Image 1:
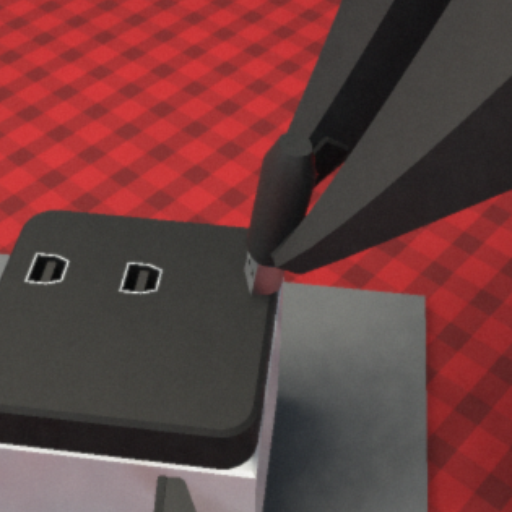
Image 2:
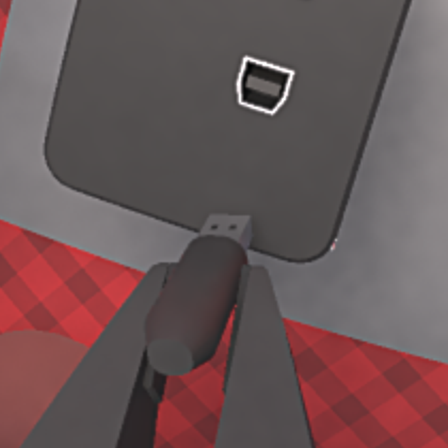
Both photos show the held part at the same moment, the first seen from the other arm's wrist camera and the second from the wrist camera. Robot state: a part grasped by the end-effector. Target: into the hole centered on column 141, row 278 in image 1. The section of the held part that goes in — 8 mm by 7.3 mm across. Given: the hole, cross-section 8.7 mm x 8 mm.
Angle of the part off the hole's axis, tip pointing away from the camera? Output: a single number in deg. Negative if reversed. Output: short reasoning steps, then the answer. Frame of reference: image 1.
Tip at [262, 282]
30 mm back along its center line: [284, 192]
If it were straight, that would be at [264, 189]
The difference has a component of 3.1 px nearer to the camera
At about 3.27 px/mm, that's 3.1 / 3.27 = 0.9 mm
Its rear end leans asin(0.9 / 30) = 2° that way, so its tip points further from the camera
So: 2
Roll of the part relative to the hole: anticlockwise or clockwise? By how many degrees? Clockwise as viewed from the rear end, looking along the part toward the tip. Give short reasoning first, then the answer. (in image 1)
Across its tip, its midline runs from [247, 283] to [277, 281]
Matched to the hole, that would run from [247, 279] to [277, 285]
So it's rolled about 19° anticlockwise
So: Anticlockwise, 19 deg
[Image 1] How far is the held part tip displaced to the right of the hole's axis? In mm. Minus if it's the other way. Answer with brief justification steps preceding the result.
Tip at [262, 282], hole at [141, 278]
Gap along the axis ≈ 0.7 mm
Pushed straight in, it lands at [262, 284]
Its miss has a component of 120.1 px to the right
Scale that way ≈ 4.19 px/mm
Offset = 120.1 / 4.19 = 28.7 mm
So: 28.7
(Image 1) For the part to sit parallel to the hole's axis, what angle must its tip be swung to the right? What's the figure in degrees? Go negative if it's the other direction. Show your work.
Tip at [262, 282]
30 mm back along its center line: [284, 192]
If it were straight, that would be at [264, 189]
The difference has a component of 18.9 px to the right
At about 4.75 px/mm, that's 18.9 / 4.75 = 4.0 mm
Its rear end leans asin(4.0 / 30) = 8° that way, so its tip points to the left
So: 8
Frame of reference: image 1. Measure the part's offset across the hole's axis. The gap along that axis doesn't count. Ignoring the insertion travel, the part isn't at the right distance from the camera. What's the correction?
Move it farther from the camera.
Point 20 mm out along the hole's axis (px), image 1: [133, 219]
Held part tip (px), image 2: [232, 231]
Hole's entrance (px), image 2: [262, 86]
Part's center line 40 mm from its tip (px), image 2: [175, 345]
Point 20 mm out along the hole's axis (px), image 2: [243, 105]
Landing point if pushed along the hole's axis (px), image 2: [232, 230]
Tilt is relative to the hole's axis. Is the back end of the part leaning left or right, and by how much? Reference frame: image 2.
Left, 3°
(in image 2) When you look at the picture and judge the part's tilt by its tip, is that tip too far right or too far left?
The tip is too far right.
